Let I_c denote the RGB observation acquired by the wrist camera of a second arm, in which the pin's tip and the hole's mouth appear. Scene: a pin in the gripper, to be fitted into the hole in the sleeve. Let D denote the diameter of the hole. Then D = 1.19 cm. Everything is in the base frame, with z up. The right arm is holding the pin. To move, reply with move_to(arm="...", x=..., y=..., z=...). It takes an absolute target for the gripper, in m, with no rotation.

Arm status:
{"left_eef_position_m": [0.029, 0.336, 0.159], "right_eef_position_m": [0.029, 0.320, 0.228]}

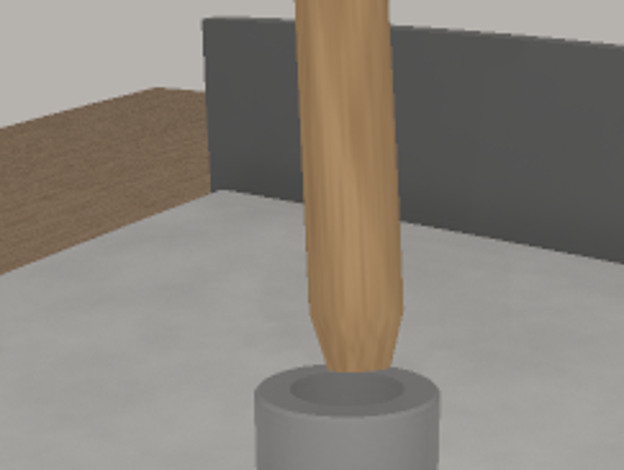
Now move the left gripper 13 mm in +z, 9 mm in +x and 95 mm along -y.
move_to(arm="left", x=0.038, y=0.241, z=0.172)
